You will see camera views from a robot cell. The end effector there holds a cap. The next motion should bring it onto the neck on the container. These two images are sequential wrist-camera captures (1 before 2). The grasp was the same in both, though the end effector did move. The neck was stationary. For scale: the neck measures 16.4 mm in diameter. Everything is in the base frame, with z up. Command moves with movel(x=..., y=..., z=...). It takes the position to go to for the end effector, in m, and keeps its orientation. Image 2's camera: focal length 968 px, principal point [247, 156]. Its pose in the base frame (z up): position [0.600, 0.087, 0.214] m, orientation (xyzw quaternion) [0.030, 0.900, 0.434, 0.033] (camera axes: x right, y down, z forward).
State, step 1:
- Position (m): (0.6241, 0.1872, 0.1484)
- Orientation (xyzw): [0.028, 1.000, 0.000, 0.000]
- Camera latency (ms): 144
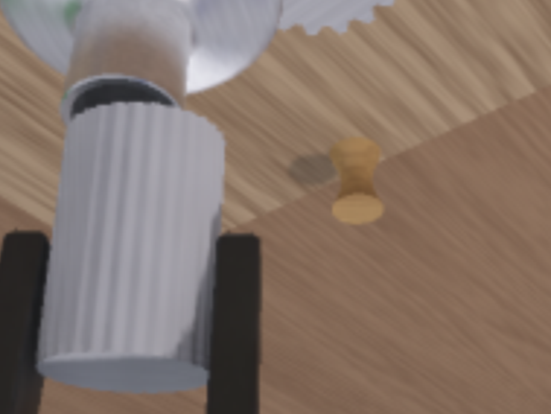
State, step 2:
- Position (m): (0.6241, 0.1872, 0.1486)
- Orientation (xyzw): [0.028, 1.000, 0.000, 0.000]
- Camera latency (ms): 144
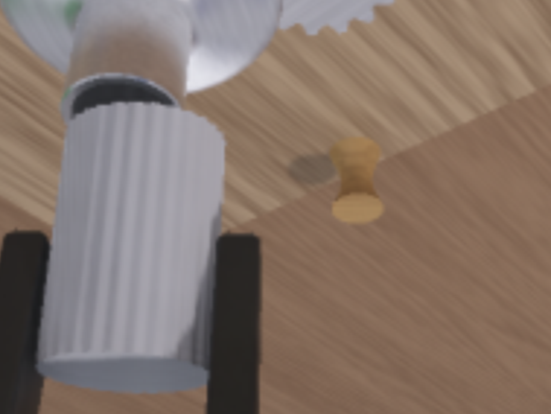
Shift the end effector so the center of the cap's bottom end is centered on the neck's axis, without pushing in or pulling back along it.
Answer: movel(x=0.6277, y=0.1867, z=0.1486)

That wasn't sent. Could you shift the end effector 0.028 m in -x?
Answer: movel(x=0.5961, y=0.1872, z=0.1486)

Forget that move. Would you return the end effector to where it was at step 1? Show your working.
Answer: Now at (0.6241, 0.1872, 0.1486)
Move by (0.0000, 0.0000, -0.0002)
x: 0.6241 + 0.0000 = 0.6241
y: 0.1872 + 0.0000 = 0.1872
z: 0.1486 - 0.0002 = 0.1484
Answer: movel(x=0.6241, y=0.1872, z=0.1484)

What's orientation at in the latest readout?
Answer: [0.028, 1.000, 0.000, 0.000]
